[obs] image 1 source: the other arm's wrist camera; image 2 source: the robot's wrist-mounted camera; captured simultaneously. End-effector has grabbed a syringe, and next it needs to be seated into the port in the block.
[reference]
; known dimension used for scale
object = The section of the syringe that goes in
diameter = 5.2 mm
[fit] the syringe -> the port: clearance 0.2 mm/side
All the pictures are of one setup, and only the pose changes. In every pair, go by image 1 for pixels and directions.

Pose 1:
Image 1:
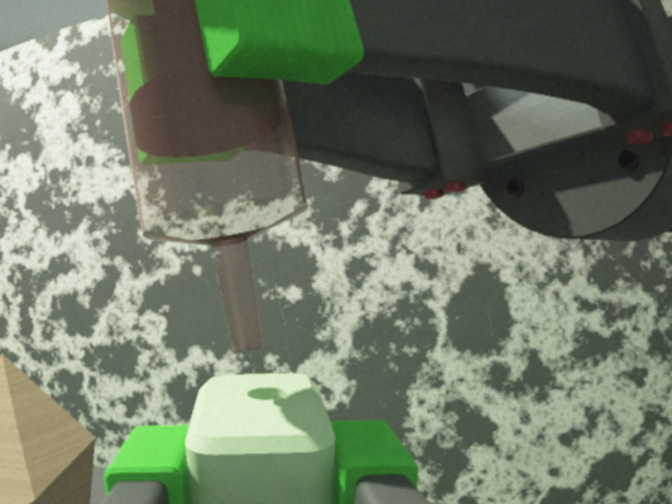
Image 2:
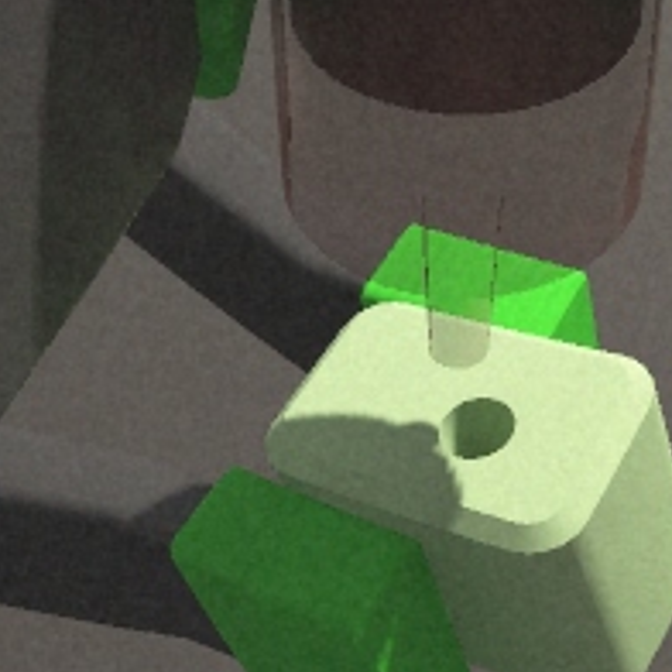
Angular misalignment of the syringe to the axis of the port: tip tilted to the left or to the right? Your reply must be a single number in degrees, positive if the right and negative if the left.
8
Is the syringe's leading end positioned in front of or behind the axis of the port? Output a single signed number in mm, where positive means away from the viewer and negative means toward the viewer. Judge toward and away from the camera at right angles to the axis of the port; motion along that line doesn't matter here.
-1
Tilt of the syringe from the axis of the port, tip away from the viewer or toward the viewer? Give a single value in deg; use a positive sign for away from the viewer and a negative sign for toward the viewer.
-12
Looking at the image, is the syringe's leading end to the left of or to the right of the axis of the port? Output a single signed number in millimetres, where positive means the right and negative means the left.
-2
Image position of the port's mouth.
(266, 393)
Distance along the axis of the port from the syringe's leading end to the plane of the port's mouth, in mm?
7 mm

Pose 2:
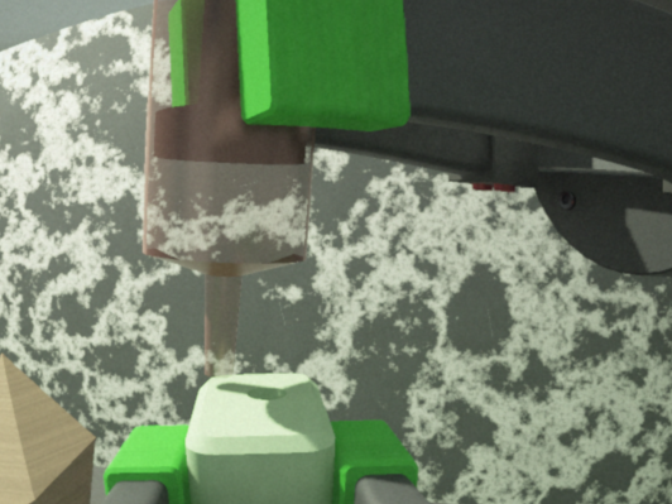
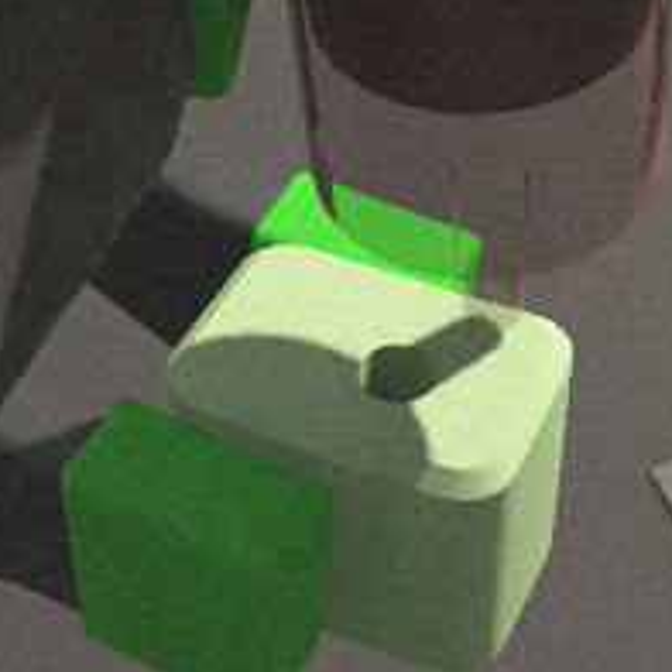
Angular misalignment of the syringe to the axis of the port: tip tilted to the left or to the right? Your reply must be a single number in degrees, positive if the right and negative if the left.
-5
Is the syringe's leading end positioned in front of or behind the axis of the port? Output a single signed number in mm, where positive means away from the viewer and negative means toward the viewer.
5
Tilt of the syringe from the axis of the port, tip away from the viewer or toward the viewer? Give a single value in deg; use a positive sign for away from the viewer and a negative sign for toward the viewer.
1
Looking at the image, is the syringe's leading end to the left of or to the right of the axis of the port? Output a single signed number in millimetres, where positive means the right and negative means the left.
-7
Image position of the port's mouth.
(266, 393)
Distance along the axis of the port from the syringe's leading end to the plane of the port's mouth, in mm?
2 mm

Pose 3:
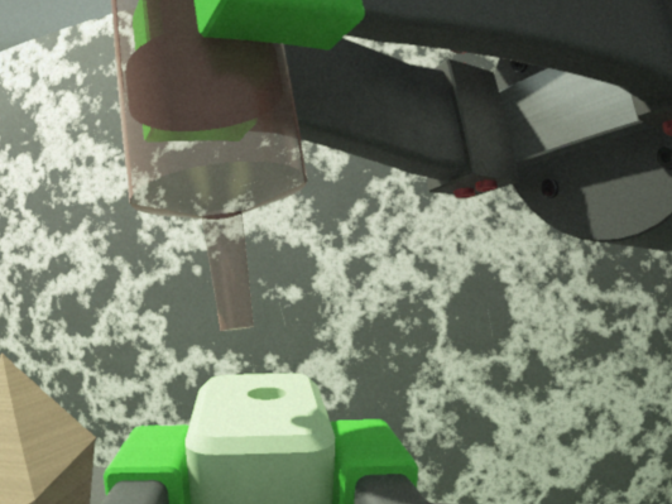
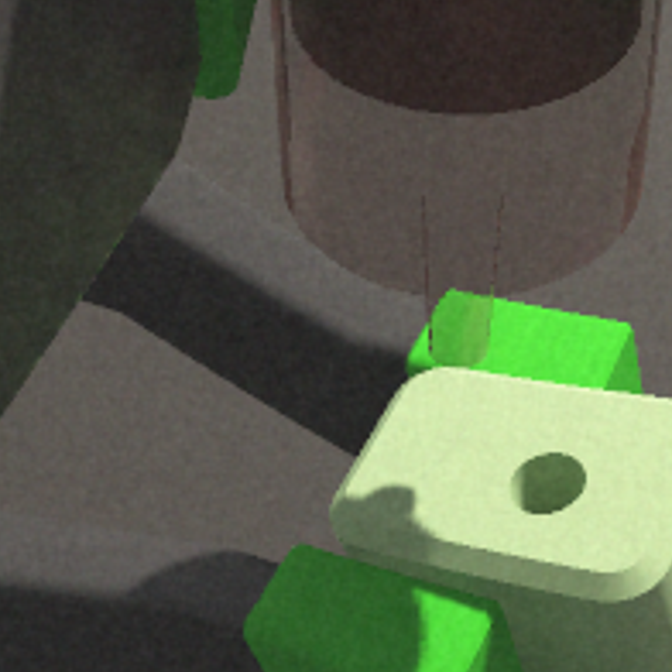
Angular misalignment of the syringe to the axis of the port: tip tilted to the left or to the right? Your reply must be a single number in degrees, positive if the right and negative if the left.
5
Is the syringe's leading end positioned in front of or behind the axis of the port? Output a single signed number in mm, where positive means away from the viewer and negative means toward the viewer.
-6
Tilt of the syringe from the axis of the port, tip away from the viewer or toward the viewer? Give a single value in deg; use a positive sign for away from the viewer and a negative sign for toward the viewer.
-14
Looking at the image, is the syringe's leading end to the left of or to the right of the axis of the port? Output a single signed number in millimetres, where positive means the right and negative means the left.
-4
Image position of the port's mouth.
(266, 393)
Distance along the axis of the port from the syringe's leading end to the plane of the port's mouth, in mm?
11 mm
